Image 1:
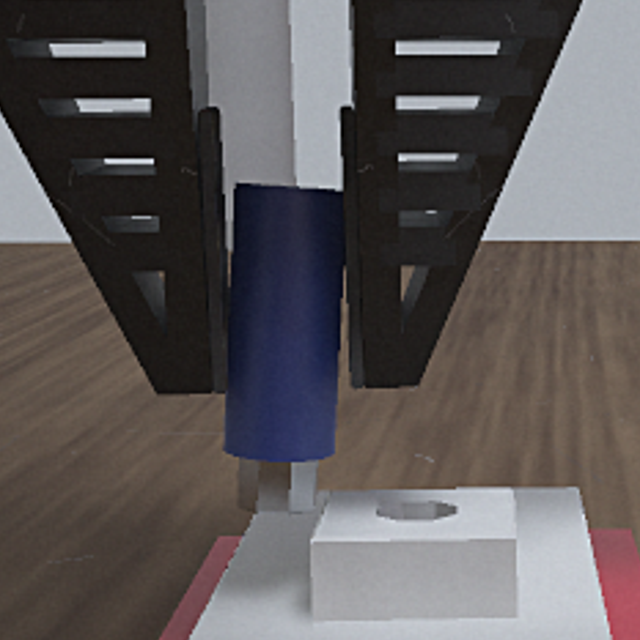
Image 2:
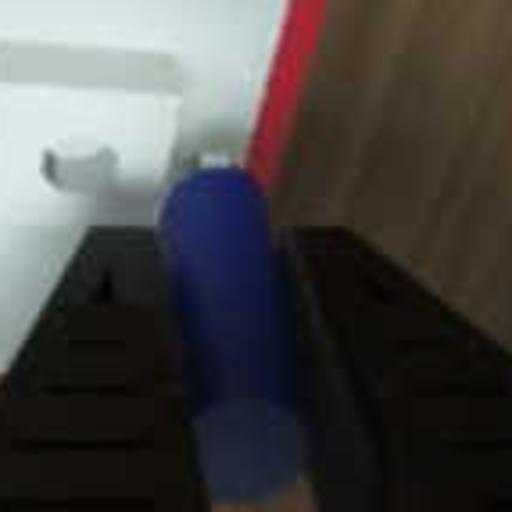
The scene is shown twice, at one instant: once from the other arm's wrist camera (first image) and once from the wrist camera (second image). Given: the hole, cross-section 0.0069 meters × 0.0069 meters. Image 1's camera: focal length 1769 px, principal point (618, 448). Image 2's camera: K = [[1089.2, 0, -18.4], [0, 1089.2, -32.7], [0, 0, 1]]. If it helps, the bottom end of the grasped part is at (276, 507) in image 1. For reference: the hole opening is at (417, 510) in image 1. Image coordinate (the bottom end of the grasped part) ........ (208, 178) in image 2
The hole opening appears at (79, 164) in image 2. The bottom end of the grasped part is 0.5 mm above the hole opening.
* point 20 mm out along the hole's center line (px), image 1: (412, 282)

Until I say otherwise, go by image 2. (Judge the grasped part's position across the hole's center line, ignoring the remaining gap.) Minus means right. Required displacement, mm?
12 mm

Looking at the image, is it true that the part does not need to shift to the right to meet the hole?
Yes
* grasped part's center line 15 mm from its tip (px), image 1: (284, 335)
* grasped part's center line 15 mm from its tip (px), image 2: (223, 310)
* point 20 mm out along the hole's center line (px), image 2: (97, 338)

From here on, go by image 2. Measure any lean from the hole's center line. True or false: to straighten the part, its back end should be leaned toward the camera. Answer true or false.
true

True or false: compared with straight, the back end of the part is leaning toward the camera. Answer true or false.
false
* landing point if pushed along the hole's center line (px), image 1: (276, 513)
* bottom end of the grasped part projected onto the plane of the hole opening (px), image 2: (207, 174)

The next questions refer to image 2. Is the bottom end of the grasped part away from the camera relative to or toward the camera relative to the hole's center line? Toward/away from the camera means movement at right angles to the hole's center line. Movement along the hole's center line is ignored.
away

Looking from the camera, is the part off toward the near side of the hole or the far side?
Far side
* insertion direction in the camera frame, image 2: [0.01, -0.52, 0.86]

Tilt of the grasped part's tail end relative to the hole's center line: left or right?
left

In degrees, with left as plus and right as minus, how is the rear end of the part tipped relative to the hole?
+5°

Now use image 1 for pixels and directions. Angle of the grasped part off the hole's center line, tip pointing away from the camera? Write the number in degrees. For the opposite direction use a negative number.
-3

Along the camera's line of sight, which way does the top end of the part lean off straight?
Away from the camera
